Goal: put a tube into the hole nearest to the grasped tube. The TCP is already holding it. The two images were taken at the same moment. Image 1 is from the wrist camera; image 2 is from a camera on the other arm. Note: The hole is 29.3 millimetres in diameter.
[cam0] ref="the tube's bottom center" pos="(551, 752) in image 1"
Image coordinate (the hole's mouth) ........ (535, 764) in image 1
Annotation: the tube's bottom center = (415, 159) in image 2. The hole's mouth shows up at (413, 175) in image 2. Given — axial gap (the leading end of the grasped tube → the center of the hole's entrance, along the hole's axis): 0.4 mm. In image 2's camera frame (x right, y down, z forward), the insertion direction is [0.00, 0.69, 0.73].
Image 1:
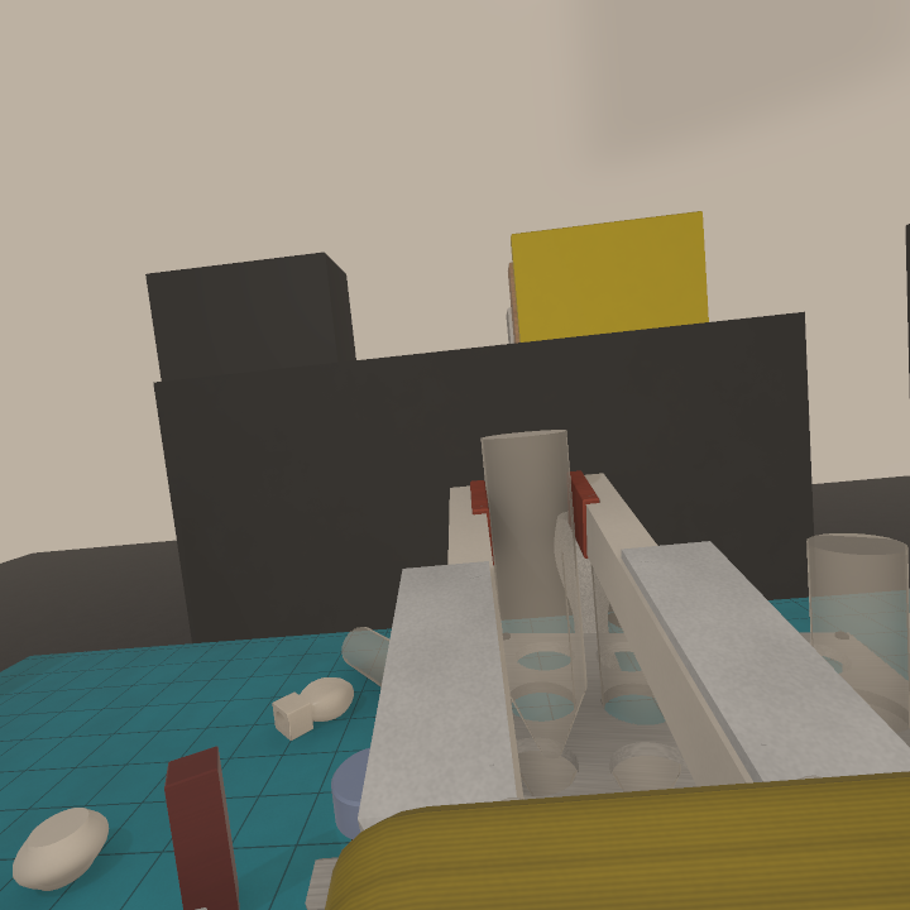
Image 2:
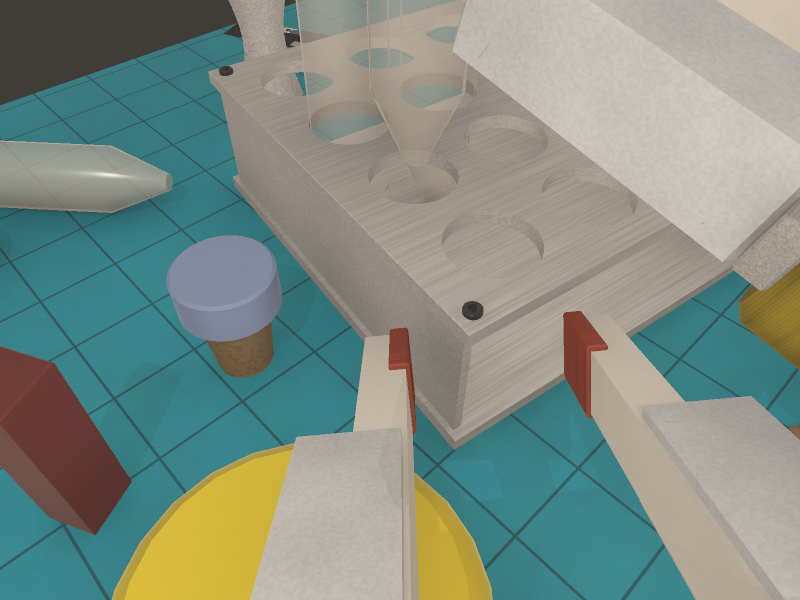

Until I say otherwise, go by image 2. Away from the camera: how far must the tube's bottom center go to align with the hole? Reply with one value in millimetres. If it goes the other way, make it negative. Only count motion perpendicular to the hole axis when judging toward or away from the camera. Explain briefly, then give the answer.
Image 2: bottom at (415, 159), hole at (413, 175)
Image 1: bottom at (551, 752), hole at (535, 764)
Let g be the gap along the axis, d the offset away from image 2's camera, and s the offset to the right in image 2
s ≈ 0.6 mm
In image 2 it looks 5.1 mm out along the axis: 0.81 g + 0.58 d = 5.1
In image 1 it looks 6.0 mm across the axis (right is positive): 0.68 d + 0.73 s = 6.0
Solving: g = 0.4 mm, d = 8.2 mm
Final answer: -8.2

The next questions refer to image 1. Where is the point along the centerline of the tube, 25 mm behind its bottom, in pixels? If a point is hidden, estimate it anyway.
(545, 685)

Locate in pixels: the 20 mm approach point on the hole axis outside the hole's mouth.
(530, 709)

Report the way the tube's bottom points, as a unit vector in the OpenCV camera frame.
[0.10, 0.99, 0.08]

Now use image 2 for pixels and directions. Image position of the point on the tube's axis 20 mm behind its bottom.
(416, 105)

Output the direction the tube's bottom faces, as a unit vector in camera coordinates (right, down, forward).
[0.00, 0.69, 0.73]

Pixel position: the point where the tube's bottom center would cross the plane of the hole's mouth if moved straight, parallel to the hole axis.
(415, 160)

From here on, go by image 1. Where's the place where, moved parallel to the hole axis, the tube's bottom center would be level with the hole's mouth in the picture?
(551, 753)
